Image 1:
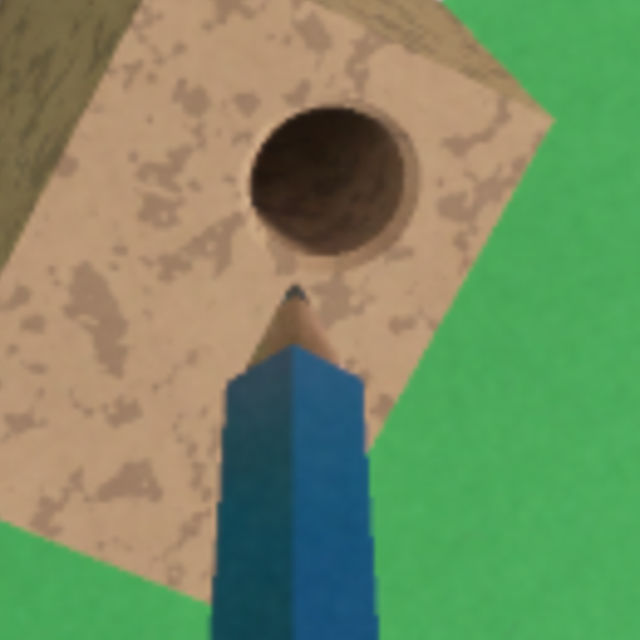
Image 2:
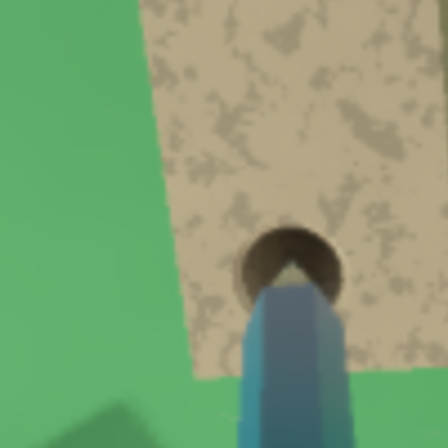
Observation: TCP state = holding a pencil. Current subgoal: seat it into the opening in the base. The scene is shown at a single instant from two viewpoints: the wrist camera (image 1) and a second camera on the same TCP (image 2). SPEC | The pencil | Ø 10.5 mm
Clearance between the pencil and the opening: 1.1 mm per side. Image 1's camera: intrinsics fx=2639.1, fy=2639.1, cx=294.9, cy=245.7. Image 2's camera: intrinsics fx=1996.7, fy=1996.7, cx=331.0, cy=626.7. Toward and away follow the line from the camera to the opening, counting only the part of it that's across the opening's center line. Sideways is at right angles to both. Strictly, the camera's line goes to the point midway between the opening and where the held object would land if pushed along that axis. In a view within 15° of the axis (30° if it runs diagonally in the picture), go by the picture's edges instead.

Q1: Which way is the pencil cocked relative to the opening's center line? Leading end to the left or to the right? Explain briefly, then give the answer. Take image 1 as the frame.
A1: Leading end at (295, 290)
50 mm back along its center line: (295, 594)
If it were straight, that would be at (448, 586)
The difference has a component of 136.6 px to the left
At about 17.35 px/mm, that's 136.6 / 17.35 = 7.9 mm
Its rear end leans asin(7.9 / 50) = 9° that way, so its leading end points to the right
Answer: right
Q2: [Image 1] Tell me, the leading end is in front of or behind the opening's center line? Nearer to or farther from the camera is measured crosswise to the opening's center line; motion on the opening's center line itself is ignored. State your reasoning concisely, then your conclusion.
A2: Image 1: leading end at (295, 290), opening at (329, 186)
Image 2: leading end at (291, 266), opening at (291, 278)
Let g be the gap along the axis, d the offset away from image 1's camera, and s the offset to the right in image 1
s ≈ -6.3 mm
In image 1 it looks 5.3 mm out along the axis: 0.36 g + 0.93 d + 0.04 s = 5.3
In image 2 it looks -1.3 mm out along the axis: 0.39 g - 0.12 d + 0.91 s = -1.3
Solving: g = 11.8 mm, d = 1.4 mm
Answer: behind
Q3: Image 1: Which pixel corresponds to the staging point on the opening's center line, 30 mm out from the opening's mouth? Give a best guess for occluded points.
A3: (412, 319)
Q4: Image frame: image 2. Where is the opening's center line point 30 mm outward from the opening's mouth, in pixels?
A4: (253, 378)
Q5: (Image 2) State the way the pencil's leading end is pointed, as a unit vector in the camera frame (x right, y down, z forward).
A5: [-0.02, -0.43, 0.90]
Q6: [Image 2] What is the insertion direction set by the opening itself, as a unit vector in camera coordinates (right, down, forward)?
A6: [0.12, -0.51, 0.85]
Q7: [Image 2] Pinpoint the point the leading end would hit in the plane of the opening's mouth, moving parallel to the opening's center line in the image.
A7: (305, 230)
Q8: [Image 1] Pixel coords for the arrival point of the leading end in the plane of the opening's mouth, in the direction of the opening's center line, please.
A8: (268, 238)
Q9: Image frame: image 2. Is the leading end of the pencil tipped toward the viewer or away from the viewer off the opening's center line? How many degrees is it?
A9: away, 8 deg
